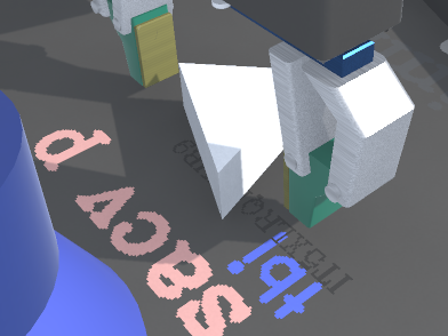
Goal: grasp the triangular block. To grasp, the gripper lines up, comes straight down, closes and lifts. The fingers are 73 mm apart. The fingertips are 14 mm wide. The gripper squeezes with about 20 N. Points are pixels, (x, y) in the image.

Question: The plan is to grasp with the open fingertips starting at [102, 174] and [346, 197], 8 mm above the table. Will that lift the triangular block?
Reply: Yes
